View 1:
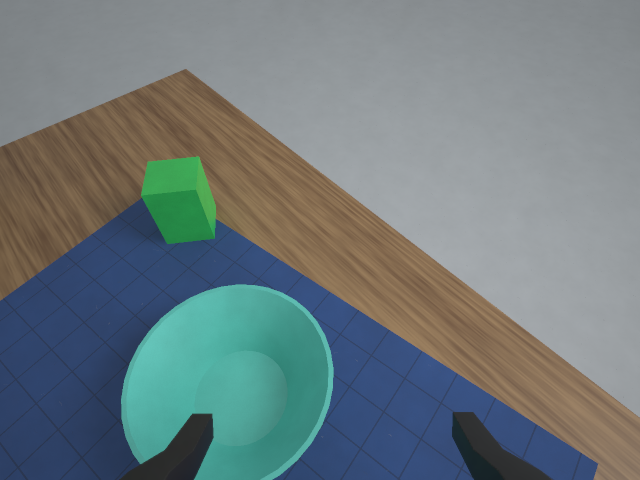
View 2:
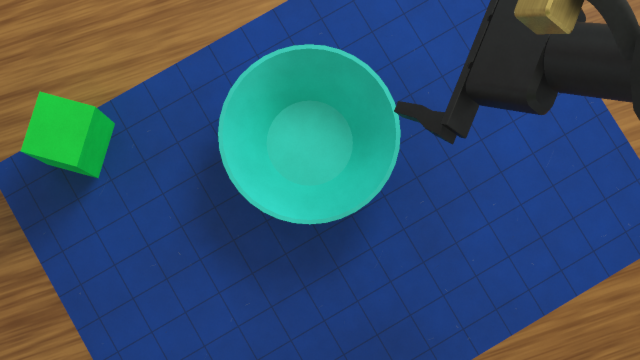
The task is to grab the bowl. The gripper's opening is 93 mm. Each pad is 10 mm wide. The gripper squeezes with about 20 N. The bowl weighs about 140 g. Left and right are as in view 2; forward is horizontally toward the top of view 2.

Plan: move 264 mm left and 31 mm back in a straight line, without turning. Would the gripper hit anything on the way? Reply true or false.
false
